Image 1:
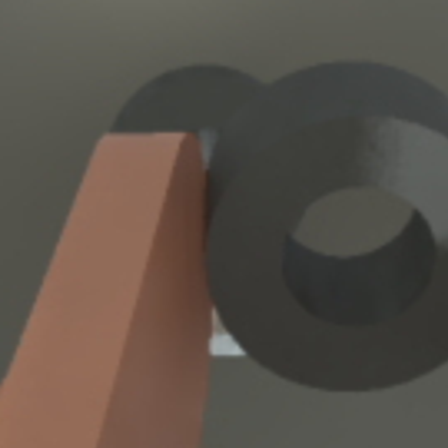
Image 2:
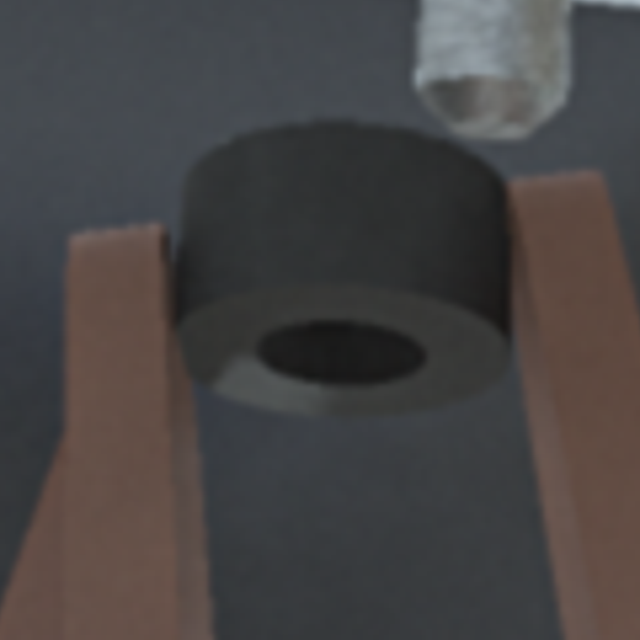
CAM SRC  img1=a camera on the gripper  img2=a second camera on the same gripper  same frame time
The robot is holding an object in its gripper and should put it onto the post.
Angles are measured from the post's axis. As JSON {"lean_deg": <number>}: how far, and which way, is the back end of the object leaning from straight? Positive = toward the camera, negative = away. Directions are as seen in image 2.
{"lean_deg": 13}

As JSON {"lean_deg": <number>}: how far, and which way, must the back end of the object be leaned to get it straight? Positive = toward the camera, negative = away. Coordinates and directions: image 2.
{"lean_deg": -13}

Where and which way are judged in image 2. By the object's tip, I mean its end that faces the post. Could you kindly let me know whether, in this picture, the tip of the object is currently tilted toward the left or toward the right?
The tip is tilted toward the left.

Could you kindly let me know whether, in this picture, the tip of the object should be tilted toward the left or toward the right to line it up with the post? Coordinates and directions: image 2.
The tip should be tilted toward the right.

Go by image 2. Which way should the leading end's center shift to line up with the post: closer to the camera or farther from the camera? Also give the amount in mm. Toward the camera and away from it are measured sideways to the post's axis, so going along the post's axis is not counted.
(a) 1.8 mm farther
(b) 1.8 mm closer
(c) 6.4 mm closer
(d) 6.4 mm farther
c

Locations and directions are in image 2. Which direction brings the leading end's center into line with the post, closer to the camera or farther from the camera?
closer

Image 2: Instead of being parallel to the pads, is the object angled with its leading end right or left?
right
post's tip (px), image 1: [229, 304]
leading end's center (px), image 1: [346, 192]
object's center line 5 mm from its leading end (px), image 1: [354, 231]
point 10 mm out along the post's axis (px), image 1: [238, 354]
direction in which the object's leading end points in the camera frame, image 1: [-0.14, -0.34, 0.93]
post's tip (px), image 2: [489, 129]
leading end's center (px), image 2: [346, 193]
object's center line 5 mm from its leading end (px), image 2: [342, 292]
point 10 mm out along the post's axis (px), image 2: [479, 354]
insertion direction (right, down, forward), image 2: [0.06, -0.93, 0.36]
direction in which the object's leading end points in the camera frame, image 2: [0.03, -0.83, 0.56]
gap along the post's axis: 1.9 mm
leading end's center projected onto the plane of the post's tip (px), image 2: [349, 154]
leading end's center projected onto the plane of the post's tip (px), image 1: [342, 185]

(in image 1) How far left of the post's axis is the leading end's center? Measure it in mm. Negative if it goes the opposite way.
-6.3

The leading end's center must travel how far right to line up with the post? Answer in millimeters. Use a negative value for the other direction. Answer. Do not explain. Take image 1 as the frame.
-6.3
